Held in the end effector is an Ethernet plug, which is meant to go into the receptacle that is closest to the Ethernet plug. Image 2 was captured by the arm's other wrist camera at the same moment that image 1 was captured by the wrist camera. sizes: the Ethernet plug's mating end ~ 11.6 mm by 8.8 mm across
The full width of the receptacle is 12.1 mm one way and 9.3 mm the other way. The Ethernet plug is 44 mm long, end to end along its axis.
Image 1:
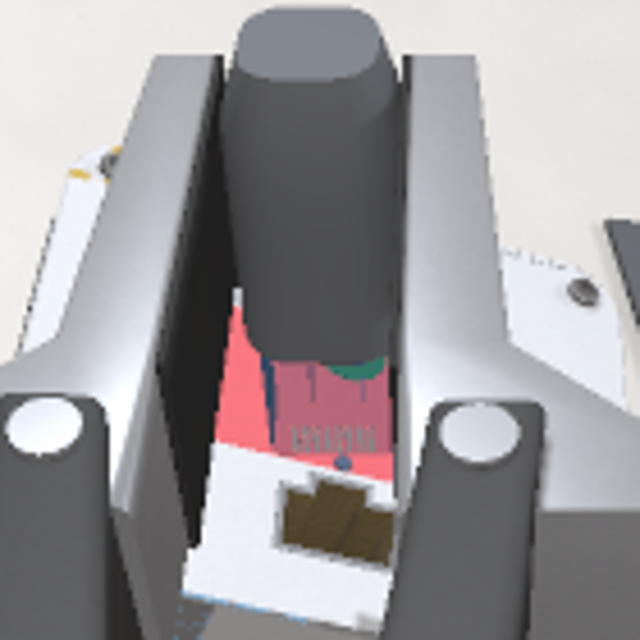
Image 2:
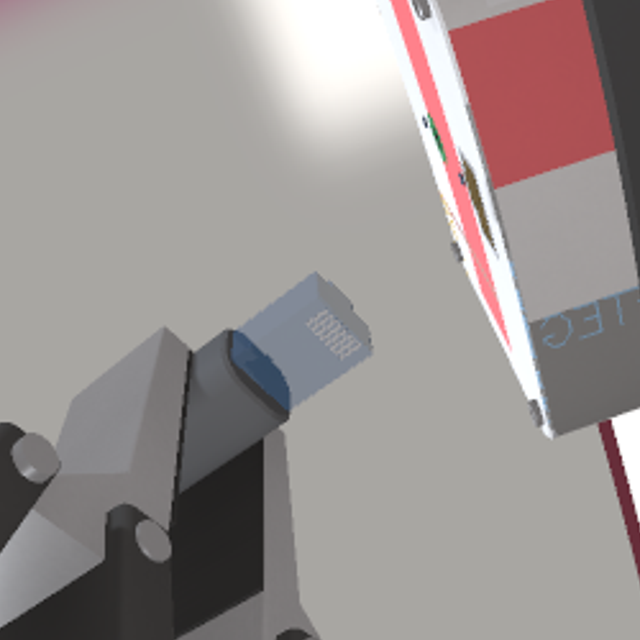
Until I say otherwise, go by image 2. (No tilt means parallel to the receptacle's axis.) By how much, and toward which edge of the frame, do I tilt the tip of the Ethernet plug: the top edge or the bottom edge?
15.9° toward the bottom edge
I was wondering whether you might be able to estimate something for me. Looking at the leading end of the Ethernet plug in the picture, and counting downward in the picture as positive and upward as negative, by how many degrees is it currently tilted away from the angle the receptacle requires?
-15.9°
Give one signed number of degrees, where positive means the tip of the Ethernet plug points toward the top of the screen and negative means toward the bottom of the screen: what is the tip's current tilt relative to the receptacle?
15.9
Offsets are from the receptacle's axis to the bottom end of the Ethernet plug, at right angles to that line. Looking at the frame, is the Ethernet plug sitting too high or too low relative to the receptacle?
Too low
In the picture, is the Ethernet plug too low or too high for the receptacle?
It's too low in the picture.
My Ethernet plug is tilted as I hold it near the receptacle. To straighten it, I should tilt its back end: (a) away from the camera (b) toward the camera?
b
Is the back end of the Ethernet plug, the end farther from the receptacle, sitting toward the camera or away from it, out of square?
Away from it
